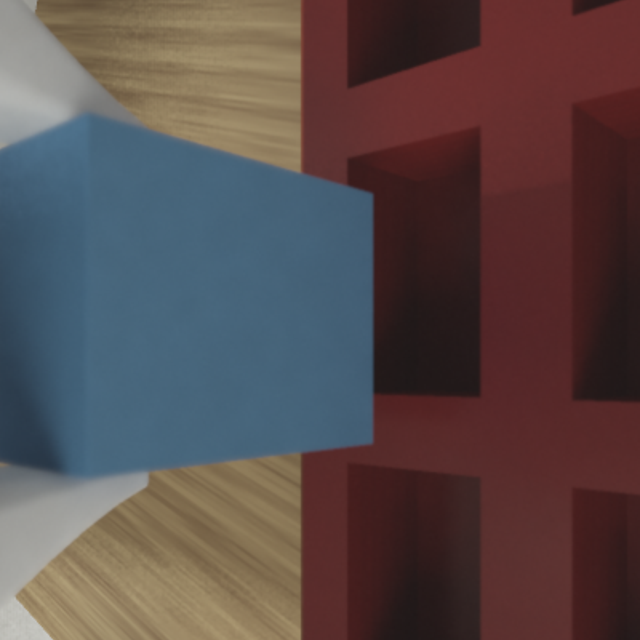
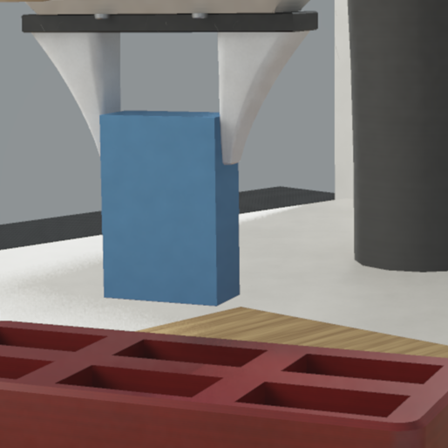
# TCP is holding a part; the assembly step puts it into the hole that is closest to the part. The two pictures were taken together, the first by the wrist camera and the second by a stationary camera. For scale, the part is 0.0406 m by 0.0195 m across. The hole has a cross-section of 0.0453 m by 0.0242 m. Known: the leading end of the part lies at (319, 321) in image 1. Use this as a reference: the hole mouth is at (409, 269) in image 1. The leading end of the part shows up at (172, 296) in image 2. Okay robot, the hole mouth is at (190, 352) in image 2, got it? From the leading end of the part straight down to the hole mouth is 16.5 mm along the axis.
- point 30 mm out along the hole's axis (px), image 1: (313, 252)
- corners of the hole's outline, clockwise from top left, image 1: (347, 158), (480, 125), (480, 397), (347, 393)
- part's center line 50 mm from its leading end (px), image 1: (100, 306)
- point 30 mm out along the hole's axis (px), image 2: (188, 261)
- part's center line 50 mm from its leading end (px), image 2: (169, 145)
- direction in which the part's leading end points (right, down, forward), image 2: [0.01, 0.99, 0.14]
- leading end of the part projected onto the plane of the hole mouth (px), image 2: (172, 345)
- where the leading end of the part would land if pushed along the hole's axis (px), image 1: (369, 325)

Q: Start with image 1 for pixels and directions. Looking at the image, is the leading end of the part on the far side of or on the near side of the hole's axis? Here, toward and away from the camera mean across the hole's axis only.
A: far side

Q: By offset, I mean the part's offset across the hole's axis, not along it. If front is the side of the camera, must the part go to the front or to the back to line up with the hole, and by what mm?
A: To the front, 5.6 mm.

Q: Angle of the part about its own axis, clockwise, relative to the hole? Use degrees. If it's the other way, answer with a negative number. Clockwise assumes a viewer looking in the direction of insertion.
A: 0

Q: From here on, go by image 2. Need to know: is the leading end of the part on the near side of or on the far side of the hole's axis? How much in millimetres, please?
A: far side, 10.9 mm
